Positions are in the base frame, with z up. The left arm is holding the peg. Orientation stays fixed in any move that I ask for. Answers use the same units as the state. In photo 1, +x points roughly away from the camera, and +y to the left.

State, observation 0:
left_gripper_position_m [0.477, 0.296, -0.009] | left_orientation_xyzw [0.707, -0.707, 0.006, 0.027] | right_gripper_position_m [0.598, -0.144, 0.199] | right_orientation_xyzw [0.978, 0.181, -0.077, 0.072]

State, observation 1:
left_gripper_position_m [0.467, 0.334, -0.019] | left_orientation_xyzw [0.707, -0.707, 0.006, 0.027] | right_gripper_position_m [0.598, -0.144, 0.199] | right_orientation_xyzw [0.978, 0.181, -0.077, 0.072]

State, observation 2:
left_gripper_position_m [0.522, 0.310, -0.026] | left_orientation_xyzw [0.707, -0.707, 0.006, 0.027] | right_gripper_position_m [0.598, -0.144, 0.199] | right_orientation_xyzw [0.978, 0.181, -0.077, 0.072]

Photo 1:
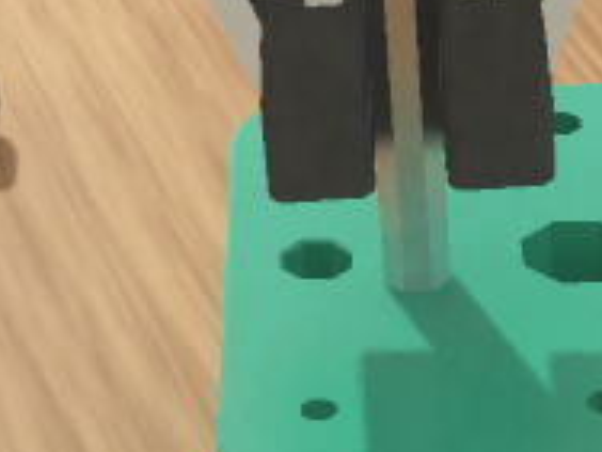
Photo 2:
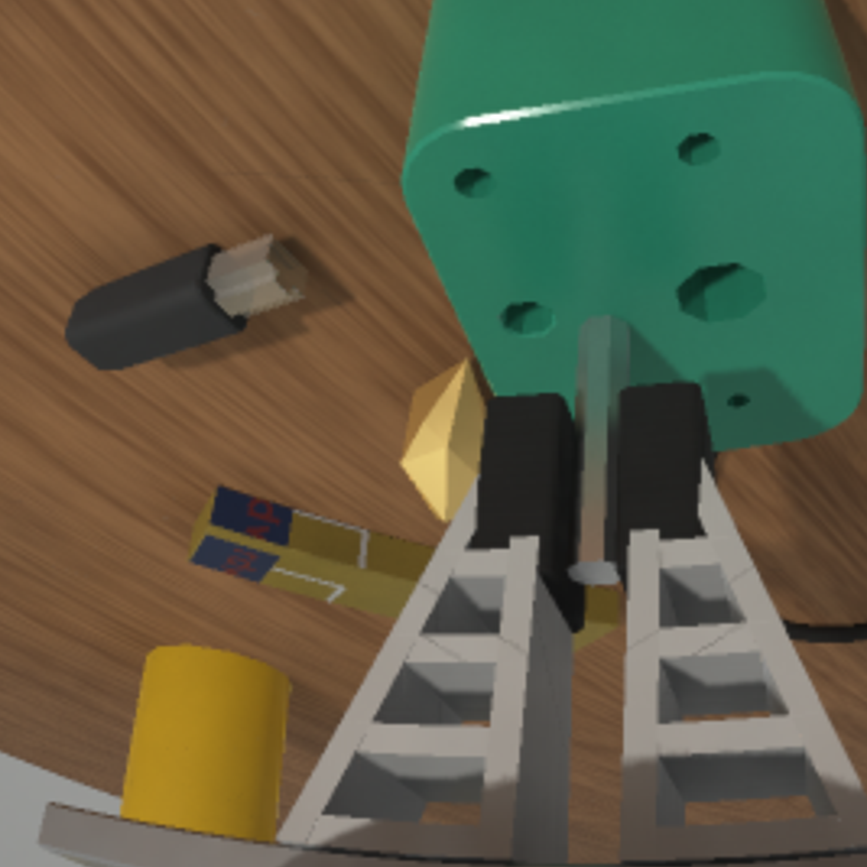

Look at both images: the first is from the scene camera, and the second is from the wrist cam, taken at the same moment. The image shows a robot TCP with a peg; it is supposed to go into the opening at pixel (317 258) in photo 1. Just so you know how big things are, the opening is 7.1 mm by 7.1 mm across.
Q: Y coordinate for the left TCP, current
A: 0.310
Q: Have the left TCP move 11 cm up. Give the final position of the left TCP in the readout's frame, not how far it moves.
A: [0.522, 0.310, 0.084]
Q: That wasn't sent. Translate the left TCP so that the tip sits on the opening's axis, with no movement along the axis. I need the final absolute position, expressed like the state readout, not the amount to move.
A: [0.526, 0.320, -0.026]
